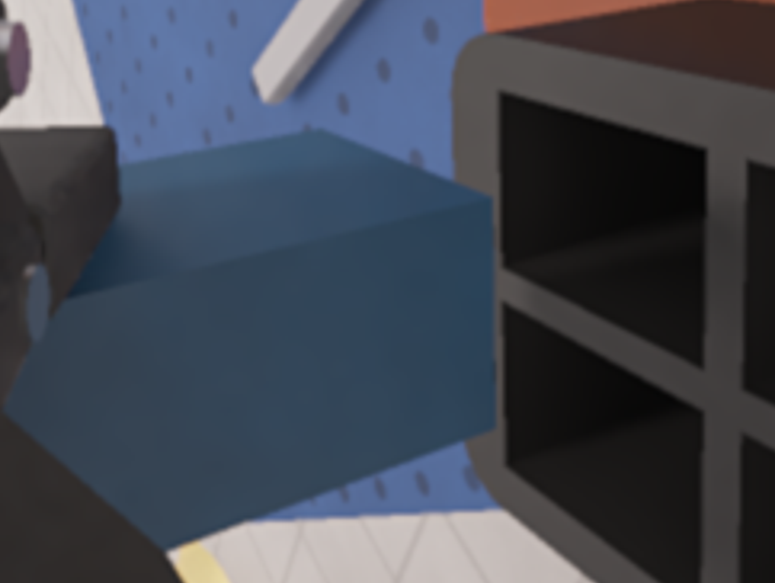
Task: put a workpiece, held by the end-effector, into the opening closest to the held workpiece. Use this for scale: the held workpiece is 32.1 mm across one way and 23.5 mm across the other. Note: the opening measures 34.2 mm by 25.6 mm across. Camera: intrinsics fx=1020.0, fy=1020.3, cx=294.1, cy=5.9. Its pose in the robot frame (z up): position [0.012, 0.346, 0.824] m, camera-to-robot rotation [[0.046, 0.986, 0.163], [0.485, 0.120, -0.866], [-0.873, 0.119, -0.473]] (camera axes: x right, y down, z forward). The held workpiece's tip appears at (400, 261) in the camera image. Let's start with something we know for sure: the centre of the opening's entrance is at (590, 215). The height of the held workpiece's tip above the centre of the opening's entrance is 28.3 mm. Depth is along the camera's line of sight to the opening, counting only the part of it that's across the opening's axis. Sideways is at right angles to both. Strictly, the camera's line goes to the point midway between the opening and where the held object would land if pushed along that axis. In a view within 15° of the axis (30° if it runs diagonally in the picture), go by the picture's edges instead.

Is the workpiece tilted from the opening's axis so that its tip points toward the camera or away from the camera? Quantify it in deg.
away, 1°
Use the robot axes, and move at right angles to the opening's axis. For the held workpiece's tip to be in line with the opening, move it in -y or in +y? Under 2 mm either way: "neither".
neither
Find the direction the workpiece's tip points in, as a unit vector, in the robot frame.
[0.02, 0.00, -1.00]
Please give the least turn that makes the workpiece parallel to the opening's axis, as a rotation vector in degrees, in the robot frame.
[0, 1, 0]
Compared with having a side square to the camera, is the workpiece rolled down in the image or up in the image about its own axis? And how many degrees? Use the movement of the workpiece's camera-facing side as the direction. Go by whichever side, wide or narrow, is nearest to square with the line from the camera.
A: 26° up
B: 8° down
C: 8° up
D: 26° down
D
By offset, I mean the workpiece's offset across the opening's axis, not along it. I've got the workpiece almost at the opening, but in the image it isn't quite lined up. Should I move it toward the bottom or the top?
bottom
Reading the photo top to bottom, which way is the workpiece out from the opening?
Toward the top
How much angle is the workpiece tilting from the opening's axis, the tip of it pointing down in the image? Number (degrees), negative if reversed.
1
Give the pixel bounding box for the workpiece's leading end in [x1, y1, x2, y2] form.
[322, 127, 497, 428]
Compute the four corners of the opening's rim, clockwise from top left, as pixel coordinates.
(497, 89), (707, 147), (704, 371), (500, 267)
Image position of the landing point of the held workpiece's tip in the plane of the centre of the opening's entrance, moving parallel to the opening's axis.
(589, 207)
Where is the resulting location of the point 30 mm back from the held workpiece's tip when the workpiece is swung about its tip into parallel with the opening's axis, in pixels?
(143, 335)
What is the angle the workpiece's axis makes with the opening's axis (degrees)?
1°
